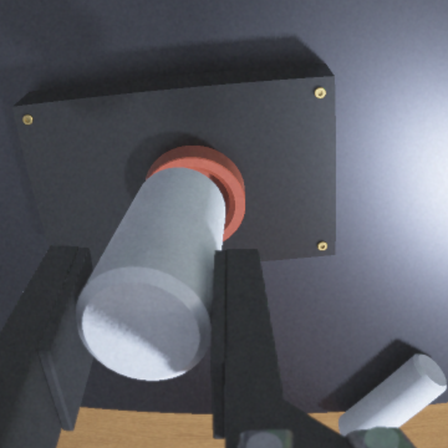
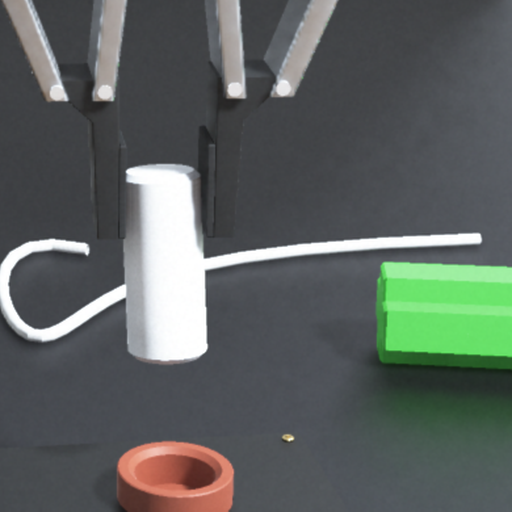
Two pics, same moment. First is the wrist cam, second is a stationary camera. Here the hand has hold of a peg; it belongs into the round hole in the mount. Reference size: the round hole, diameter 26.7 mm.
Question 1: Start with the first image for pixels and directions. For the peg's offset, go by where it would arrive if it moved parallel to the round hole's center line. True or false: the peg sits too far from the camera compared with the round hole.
False
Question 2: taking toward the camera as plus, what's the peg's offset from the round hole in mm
+17.1 mm
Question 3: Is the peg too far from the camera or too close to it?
Too close to the camera, by 17.1 mm.
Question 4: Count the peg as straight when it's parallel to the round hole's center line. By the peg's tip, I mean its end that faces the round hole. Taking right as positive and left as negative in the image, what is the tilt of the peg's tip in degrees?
3°
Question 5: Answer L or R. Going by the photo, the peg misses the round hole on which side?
L
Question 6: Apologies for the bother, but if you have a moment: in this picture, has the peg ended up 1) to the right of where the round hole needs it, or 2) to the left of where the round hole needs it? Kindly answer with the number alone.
2
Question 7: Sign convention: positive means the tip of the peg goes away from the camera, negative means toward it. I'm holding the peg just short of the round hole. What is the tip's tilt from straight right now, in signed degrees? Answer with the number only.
7
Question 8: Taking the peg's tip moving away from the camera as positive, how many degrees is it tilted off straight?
7°
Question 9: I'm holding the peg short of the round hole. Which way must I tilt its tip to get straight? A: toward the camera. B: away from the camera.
A
